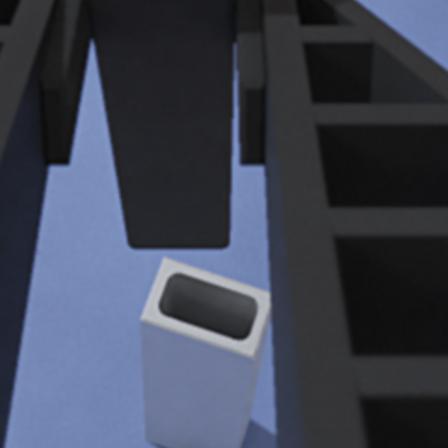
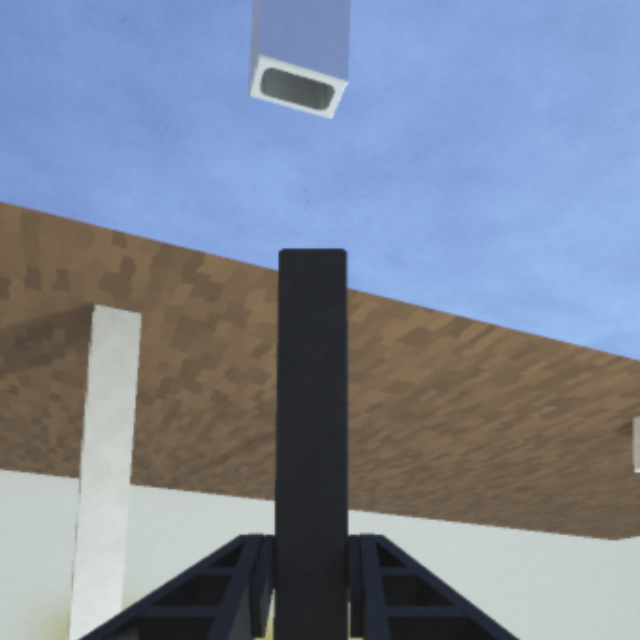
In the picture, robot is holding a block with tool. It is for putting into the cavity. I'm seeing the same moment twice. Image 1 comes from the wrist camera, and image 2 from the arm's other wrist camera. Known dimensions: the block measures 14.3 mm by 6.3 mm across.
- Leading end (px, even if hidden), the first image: (179,230)
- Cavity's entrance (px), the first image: (208,306)
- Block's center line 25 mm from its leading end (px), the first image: (174,160)
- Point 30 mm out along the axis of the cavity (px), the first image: (214,238)
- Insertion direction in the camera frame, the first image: [-0.03, 0.51, 0.86]
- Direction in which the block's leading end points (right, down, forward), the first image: [0.00, 0.48, 0.88]
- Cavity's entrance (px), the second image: (297,89)
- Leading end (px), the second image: (313,254)
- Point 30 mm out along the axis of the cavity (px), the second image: (291,217)
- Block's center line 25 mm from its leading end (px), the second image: (312,367)
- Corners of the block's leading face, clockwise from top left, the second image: (282,248), (343,248), (343,260), (284,260)
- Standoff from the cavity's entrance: 40 mm
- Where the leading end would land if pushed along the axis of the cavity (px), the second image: (320,80)
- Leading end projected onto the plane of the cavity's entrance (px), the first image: (176,321)
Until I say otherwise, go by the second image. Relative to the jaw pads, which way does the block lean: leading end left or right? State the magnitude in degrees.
0 degrees
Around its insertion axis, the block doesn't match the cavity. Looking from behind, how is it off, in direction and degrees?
Counter-clockwise by 19°
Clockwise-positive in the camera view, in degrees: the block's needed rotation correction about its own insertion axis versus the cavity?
19°
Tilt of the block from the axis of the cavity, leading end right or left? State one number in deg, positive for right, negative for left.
-2
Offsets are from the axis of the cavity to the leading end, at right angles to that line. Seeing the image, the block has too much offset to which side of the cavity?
The right
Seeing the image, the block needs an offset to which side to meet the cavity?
The left
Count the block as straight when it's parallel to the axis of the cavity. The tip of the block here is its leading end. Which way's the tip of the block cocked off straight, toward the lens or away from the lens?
Away
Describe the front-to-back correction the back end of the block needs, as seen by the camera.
Leaning away from the camera
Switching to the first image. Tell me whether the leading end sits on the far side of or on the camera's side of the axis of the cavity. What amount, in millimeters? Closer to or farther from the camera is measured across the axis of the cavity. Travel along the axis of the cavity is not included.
3 mm to the camera's side
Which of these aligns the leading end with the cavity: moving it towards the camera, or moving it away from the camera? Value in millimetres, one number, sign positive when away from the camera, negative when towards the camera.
3
